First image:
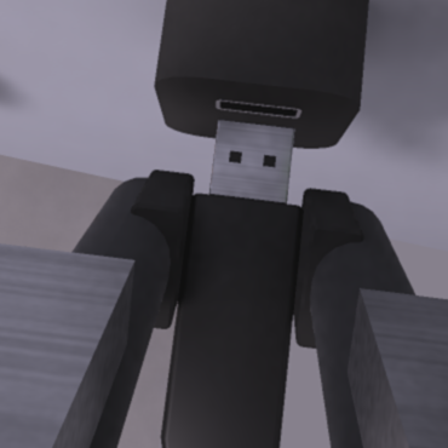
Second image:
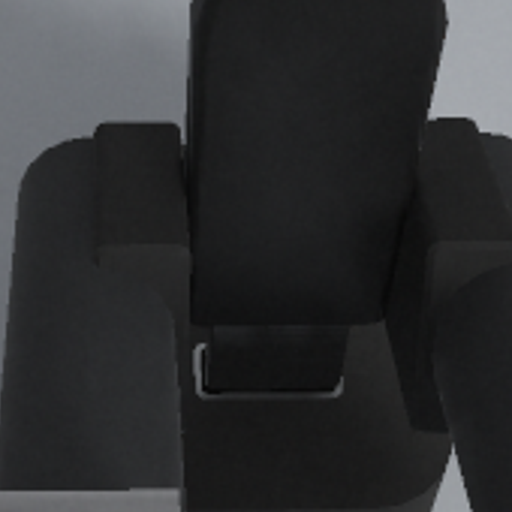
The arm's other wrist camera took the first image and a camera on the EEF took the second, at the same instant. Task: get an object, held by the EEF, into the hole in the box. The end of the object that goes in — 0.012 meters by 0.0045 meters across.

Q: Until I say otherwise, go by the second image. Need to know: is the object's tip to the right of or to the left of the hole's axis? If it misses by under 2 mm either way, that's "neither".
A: neither
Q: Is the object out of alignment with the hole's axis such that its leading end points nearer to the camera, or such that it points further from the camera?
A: nearer
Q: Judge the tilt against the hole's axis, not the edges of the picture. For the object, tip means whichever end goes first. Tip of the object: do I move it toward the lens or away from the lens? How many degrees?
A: Away from the lens, 2°
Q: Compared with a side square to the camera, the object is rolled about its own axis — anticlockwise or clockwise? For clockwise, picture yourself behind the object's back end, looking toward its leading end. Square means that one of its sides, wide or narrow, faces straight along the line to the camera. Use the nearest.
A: anticlockwise
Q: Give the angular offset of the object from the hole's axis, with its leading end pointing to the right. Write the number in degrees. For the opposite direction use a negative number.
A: 0
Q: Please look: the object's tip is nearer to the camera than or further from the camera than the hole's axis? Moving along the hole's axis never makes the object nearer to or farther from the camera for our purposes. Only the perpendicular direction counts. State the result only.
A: nearer
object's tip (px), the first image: (256, 125)
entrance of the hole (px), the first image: (258, 108)
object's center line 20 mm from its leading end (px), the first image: (241, 252)
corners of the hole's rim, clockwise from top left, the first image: (219, 100), (298, 109), (295, 117), (219, 108)
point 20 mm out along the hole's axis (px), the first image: (244, 233)
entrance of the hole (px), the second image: (267, 370)
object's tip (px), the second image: (271, 367)
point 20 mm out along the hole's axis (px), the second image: (283, 250)
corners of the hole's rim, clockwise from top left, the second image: (199, 348), (332, 346), (336, 392), (201, 394)
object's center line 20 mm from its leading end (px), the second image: (288, 236)
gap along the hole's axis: 3.2 mm
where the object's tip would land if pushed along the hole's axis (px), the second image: (269, 384)
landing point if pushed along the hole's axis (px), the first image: (258, 106)
